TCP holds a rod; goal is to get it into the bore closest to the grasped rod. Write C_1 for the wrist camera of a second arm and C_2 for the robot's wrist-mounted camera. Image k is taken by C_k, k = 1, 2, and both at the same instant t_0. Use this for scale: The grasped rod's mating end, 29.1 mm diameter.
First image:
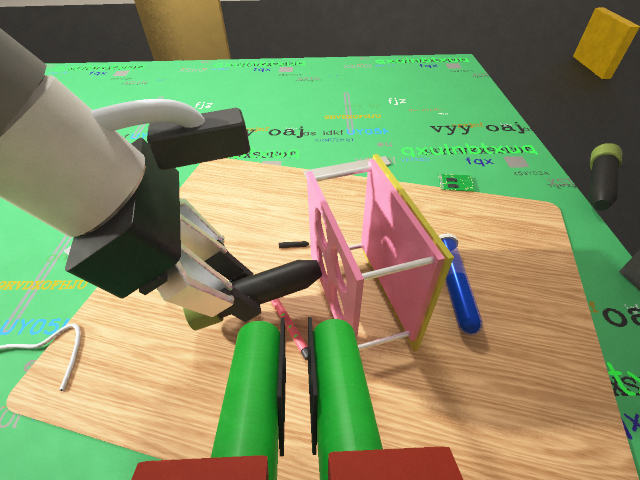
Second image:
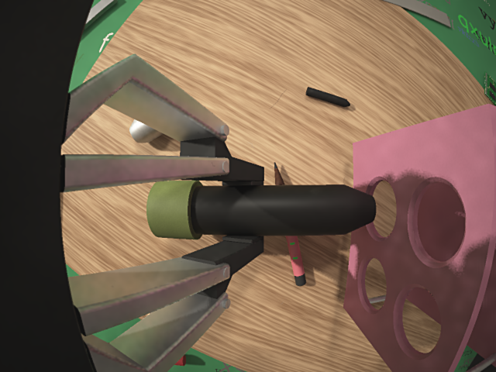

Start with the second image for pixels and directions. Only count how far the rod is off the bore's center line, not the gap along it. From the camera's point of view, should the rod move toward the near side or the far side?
Toward the near side.
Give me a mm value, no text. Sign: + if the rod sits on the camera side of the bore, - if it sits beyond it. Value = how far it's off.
-4.5
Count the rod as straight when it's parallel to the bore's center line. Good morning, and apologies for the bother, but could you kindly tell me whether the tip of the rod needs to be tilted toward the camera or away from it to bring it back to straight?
Away
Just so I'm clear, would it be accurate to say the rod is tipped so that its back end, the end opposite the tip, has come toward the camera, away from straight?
No
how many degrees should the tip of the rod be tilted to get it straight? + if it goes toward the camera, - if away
-8°
